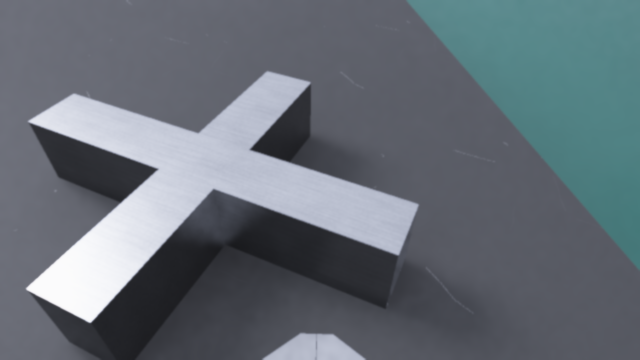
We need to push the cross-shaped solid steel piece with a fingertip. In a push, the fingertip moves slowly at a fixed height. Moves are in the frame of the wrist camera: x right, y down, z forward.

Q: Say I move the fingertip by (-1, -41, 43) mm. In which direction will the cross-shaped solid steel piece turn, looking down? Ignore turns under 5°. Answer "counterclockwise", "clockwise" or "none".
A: counterclockwise

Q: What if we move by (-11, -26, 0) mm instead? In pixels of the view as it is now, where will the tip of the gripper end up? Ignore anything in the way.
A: (280, 266)

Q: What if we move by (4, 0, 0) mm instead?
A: (328, 355)

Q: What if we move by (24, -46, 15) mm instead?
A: (388, 197)
